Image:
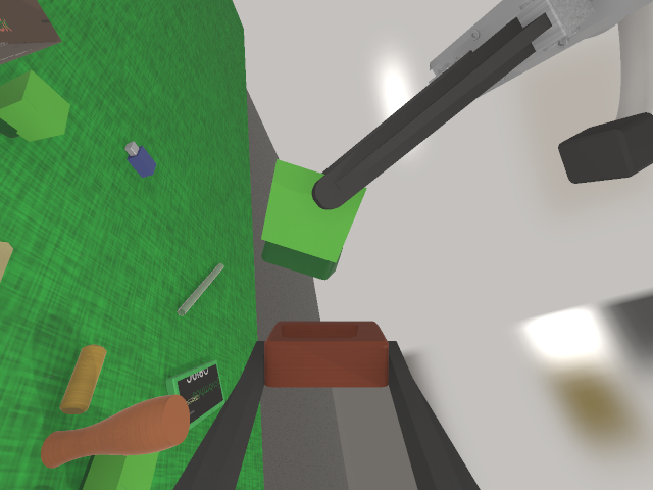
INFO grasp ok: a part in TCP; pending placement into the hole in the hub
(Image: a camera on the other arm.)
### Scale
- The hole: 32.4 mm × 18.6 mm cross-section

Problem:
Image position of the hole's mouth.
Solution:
(319,330)
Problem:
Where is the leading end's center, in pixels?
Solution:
(296,266)
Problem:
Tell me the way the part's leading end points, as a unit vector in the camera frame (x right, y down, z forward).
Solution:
[-0.30, 0.94, 0.15]
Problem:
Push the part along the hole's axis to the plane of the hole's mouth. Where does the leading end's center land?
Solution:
(296,327)
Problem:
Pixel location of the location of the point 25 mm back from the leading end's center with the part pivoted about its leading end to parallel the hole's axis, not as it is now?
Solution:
(296,204)
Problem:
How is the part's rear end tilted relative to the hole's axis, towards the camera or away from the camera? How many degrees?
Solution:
towards, 8 degrees
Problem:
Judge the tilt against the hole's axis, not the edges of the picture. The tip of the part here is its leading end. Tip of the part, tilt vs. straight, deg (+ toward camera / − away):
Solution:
-8°
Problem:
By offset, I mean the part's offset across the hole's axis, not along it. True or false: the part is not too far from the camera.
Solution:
False
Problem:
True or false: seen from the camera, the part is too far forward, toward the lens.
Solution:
False
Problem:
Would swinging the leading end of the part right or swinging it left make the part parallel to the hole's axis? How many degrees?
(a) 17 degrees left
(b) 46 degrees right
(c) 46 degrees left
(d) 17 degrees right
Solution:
d
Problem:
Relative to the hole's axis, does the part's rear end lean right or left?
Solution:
right
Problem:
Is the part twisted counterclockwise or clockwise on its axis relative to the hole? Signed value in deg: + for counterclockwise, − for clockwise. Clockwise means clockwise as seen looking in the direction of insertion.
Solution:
-1
